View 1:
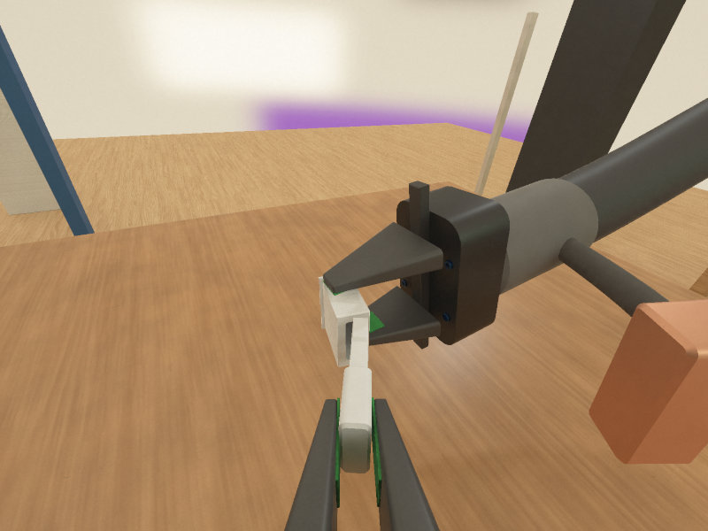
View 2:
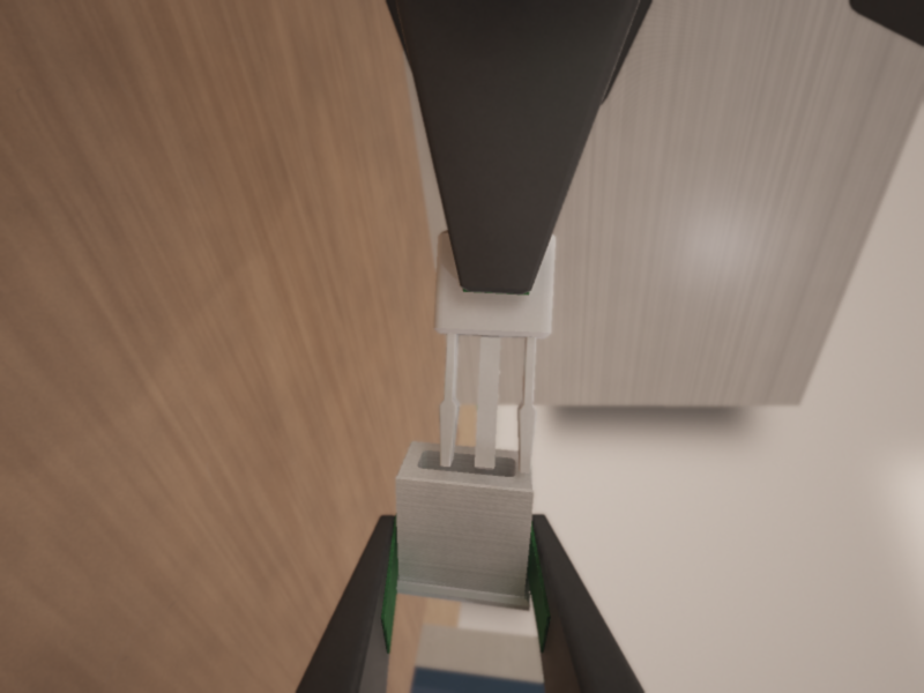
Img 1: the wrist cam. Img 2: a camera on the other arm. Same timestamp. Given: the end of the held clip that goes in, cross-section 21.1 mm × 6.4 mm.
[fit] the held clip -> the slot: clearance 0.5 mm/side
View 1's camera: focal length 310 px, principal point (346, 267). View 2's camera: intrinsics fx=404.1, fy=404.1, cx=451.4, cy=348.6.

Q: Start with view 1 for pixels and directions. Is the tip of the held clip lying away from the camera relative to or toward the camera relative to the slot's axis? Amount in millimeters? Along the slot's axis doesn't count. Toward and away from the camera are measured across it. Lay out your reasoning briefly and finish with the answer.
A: View 1: tip at (360, 334), slot at (353, 340)
View 2: tip at (485, 465), slot at (466, 463)
Let g be the gap along the axis, d the offset away from view 1's camera, and s the offset to the right in view 1
s ≈ 3.9 mm
In view 1 it looks -1.1 mm out along the axis: 0.71 g + 0.71 d - 0.01 s = -1.1
In view 2 it looks 4.0 mm across the axis (right is positive): -0.97 d + 0.24 s = 4.0
Solving: g = 1.7 mm, d = -3.2 mm
So: toward, 3.2 mm
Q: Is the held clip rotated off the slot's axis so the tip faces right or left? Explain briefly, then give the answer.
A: Tip at (360, 334)
50 mm back along its center line: (354, 450)
If it were straight, that would be at (411, 442)
The difference has a component of 54.2 px left
At about 3.36 px/mm, that's 54.2 / 3.36 = 16.1 mm
Its back end leans asin(16.1 / 50) = 19° that way, so its tip points right
So: right
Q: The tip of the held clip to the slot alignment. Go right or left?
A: left
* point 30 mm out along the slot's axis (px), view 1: (377, 395)
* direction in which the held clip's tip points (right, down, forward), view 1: [0.07, -0.50, 0.86]
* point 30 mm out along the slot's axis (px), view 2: (471, 338)
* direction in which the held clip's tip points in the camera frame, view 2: [-0.05, 1.00, -0.01]
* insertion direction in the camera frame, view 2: [-0.02, 0.94, 0.33]
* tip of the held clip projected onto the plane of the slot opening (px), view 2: (484, 472)
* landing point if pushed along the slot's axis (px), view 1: (359, 332)
